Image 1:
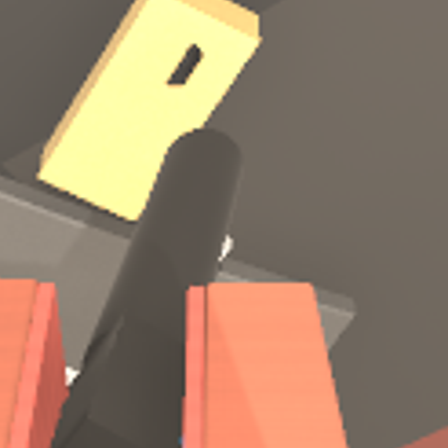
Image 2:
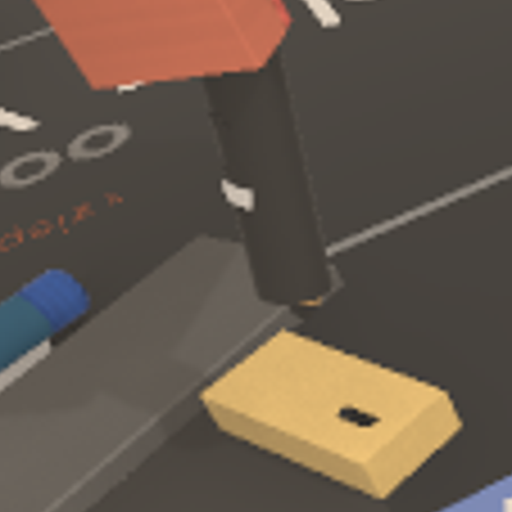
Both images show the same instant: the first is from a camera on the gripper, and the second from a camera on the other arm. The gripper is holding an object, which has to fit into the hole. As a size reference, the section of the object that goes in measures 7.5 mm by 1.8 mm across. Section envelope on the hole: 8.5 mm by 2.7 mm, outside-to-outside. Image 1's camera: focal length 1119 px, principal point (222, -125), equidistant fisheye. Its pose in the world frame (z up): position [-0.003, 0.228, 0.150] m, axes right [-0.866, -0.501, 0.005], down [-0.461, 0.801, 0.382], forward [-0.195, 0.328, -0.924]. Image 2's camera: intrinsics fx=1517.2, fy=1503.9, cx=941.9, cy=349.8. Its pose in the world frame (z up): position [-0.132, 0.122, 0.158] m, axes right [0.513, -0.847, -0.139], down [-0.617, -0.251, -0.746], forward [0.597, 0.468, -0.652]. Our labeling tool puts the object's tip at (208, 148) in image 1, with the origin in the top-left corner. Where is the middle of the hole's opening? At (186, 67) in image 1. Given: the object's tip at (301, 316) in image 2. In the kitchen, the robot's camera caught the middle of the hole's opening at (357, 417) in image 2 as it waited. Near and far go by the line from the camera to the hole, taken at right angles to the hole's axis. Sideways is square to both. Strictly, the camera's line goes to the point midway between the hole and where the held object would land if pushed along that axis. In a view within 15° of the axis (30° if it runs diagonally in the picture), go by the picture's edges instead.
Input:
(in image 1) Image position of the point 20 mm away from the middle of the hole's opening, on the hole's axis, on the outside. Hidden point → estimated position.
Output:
(182, 146)
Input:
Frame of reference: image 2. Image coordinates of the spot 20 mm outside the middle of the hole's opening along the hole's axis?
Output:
(304, 321)
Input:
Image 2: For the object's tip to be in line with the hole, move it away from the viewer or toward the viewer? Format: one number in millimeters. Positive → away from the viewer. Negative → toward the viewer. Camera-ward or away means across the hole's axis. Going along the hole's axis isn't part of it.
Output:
4.3
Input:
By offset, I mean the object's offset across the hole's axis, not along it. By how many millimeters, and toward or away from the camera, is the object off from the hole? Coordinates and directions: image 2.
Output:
4.3 mm toward the camera.
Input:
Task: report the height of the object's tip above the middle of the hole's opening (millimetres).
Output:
23.6 mm
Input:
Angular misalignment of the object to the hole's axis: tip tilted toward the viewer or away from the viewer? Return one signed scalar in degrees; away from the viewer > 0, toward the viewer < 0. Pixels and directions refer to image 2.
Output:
-1
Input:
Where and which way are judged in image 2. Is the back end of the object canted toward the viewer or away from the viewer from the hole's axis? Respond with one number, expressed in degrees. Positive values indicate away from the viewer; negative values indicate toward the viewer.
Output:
1
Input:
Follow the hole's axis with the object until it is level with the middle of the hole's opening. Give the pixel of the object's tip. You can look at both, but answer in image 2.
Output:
(364, 431)
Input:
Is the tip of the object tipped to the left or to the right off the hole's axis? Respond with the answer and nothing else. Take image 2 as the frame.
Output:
left
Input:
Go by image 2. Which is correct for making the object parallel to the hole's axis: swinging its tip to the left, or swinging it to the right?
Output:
right
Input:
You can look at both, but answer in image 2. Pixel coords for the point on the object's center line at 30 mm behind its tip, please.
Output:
(256, 127)
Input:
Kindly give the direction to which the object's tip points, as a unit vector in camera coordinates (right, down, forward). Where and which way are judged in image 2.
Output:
[-0.03, 0.83, 0.55]
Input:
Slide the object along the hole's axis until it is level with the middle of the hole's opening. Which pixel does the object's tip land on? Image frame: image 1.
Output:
(209, 53)
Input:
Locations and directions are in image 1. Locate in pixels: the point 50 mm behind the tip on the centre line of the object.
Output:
(130, 387)
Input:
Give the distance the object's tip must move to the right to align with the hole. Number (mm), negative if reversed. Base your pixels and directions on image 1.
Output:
-3.5
